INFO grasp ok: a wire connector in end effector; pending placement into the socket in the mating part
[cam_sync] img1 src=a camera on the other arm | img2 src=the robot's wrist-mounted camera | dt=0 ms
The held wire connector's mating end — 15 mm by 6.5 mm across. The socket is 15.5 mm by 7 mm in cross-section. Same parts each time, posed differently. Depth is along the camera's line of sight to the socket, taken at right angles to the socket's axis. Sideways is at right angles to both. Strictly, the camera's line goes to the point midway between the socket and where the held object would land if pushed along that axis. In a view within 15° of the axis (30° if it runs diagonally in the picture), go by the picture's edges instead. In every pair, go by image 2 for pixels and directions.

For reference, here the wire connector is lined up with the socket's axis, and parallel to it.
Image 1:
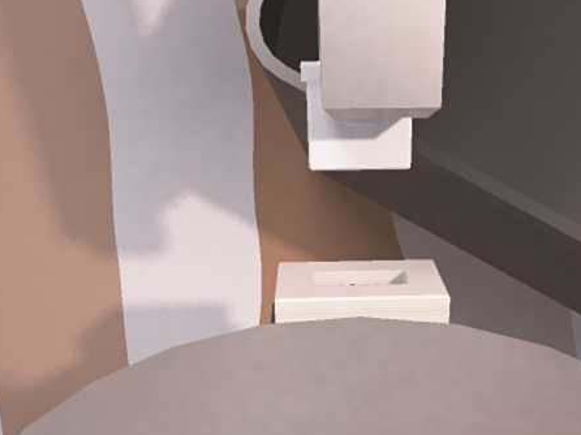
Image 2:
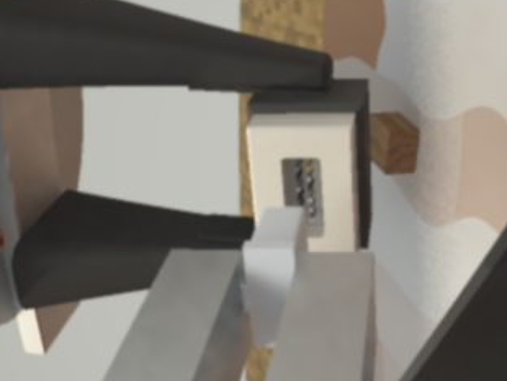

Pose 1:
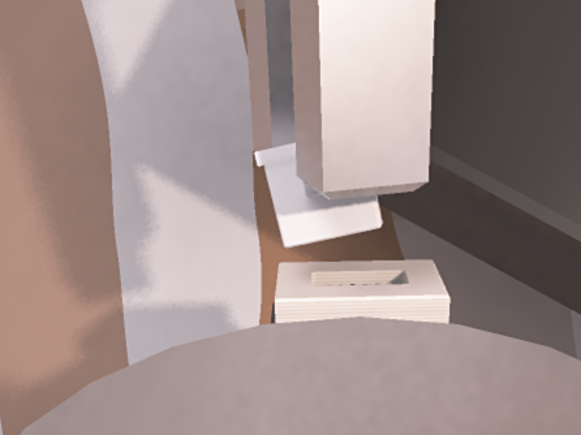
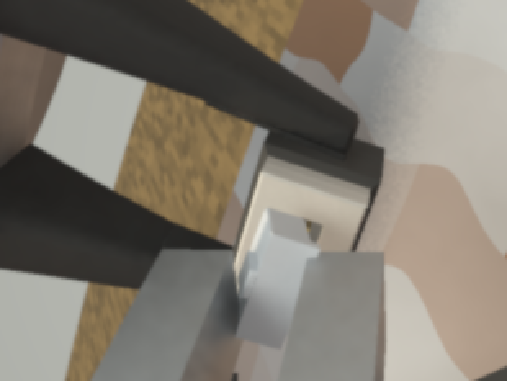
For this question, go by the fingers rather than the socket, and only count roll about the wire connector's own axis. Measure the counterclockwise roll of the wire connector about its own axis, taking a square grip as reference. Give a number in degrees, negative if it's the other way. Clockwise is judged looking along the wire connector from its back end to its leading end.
-23

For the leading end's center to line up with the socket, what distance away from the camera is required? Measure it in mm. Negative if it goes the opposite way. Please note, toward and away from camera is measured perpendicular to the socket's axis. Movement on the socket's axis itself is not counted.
+4.0

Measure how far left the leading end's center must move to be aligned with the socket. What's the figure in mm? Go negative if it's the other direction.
-3.6

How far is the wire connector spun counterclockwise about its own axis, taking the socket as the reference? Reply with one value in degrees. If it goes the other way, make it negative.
-4
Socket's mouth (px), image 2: (292, 257)

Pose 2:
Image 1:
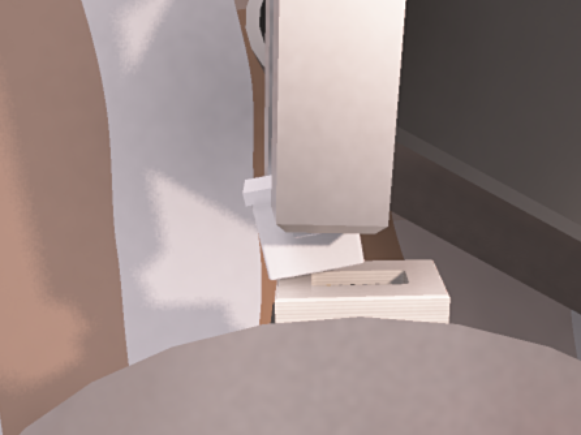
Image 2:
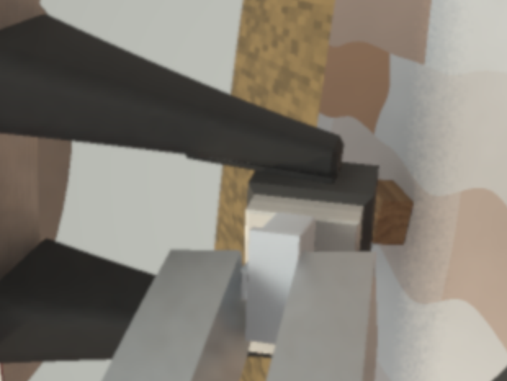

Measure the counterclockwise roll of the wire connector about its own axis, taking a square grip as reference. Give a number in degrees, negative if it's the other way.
-6

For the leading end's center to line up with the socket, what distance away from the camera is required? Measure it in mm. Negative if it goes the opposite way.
+6.5

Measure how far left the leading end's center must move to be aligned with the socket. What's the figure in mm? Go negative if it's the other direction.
-2.4

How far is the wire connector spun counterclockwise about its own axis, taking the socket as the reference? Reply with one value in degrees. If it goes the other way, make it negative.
+1
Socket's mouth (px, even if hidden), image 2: (298, 291)

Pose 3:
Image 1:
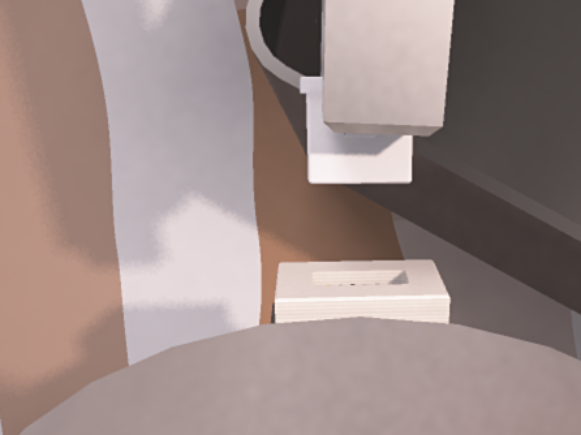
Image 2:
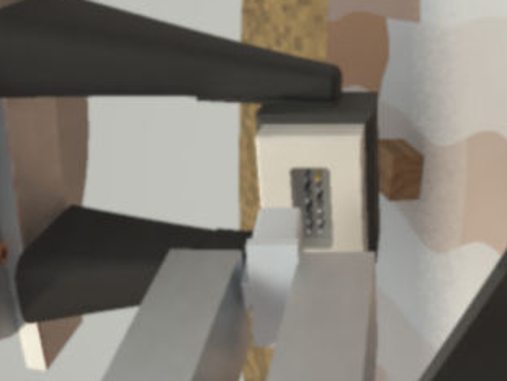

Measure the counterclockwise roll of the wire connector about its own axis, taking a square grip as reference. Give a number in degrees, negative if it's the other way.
-2

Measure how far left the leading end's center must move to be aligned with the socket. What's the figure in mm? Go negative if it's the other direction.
-2.5

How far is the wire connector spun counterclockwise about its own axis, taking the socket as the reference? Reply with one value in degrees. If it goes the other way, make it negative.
-2
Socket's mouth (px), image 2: (311, 209)

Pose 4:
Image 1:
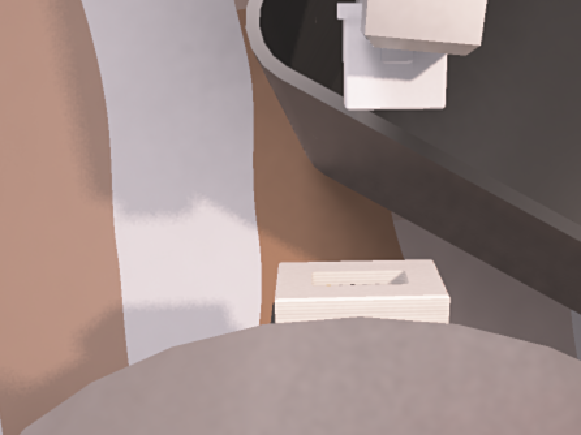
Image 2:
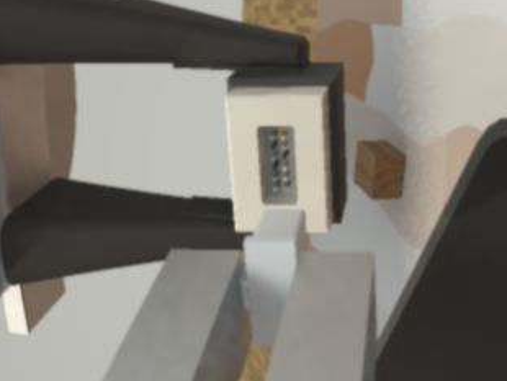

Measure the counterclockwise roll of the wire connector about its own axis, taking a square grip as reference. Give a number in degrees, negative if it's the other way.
0

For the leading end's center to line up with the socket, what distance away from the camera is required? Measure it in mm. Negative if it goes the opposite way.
-2.7

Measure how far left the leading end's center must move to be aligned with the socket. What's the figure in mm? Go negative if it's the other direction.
+7.4

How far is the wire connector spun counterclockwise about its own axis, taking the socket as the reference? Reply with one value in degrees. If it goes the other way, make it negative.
0
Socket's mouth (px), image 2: (277, 166)

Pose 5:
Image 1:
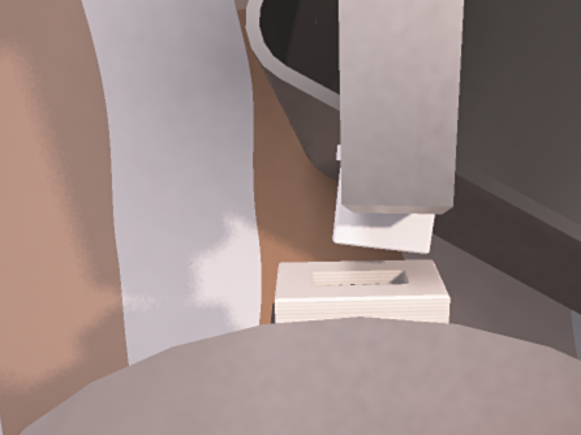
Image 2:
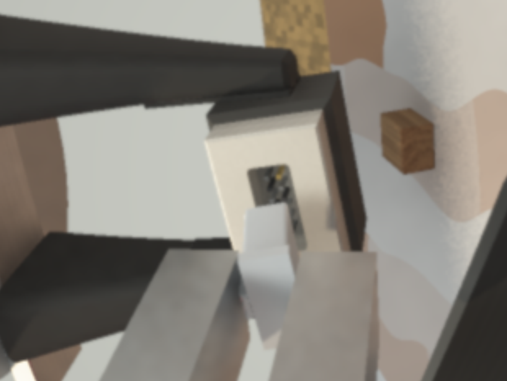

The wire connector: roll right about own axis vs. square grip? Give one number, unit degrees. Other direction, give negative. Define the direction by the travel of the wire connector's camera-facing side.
-6

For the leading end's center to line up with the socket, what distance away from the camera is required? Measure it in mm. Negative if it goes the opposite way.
-3.0

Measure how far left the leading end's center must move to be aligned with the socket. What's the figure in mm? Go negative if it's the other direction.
+1.4

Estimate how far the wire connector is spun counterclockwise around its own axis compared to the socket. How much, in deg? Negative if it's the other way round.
-2
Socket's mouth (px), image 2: (277, 210)
